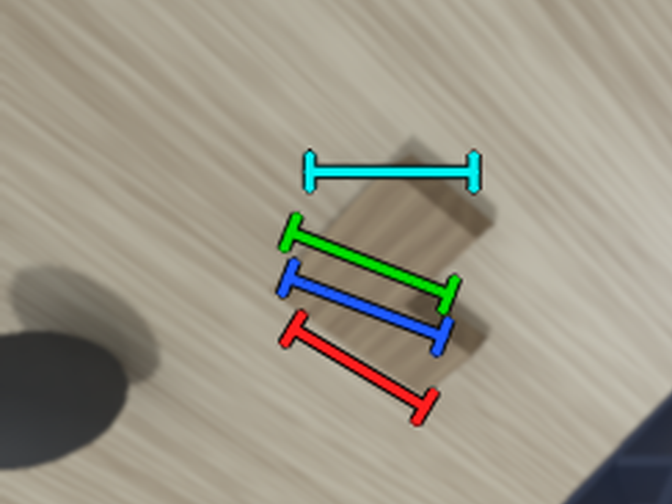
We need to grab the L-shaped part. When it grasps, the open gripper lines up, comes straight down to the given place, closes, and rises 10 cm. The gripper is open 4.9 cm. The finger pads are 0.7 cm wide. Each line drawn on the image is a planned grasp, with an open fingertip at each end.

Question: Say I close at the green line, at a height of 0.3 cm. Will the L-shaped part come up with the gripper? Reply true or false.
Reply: true
